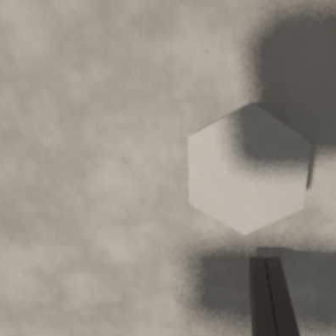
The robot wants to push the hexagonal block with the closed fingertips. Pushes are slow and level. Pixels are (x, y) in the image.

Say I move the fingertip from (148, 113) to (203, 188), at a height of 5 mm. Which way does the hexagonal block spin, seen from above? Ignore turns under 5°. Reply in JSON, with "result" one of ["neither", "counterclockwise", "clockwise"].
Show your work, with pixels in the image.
In the image, it goes mostly down.
The center of mass is at (247, 165). Projected to the push's height, it's at (246, 161).
The push's line passes left of the center of mass.
Pushing down, left of the center of mass, turns it counterclockwise.
Answer: {"result": "counterclockwise"}
